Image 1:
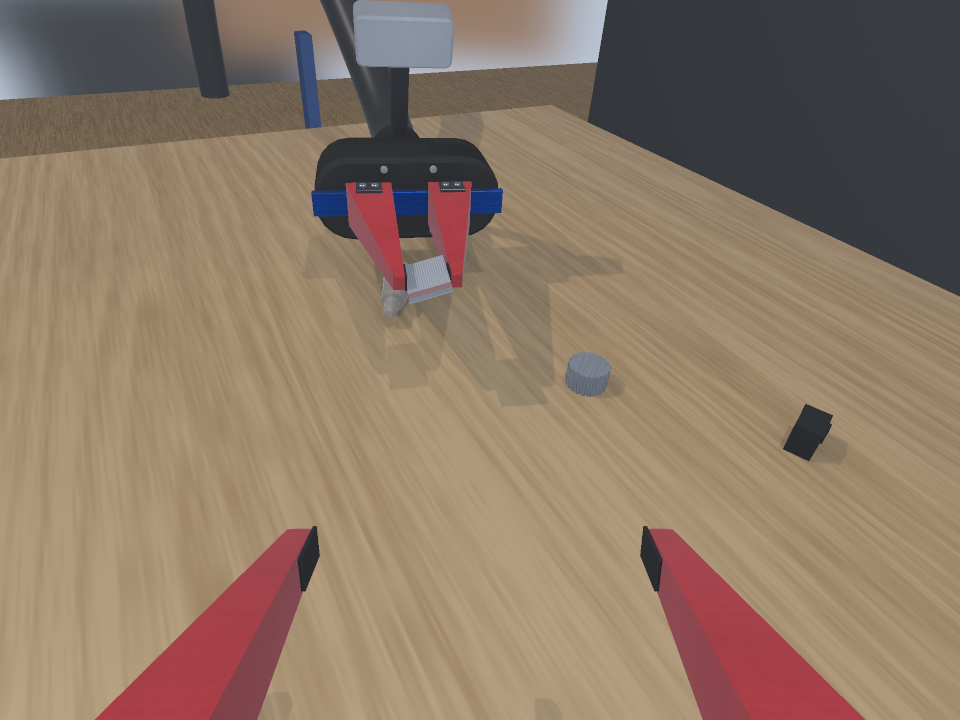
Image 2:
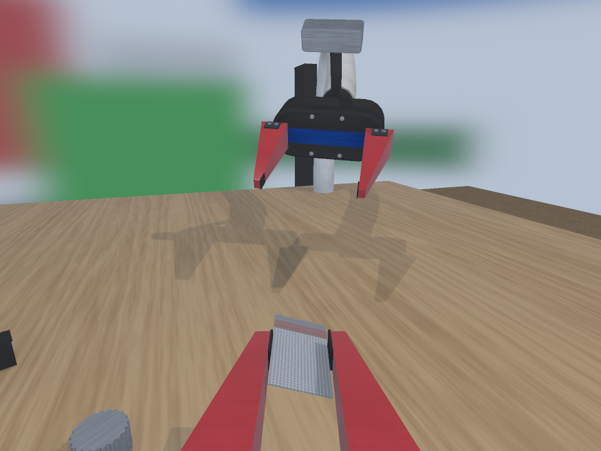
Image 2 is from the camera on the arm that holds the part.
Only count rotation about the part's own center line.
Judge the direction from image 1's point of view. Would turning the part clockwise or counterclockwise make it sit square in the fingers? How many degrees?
clockwise, 15°
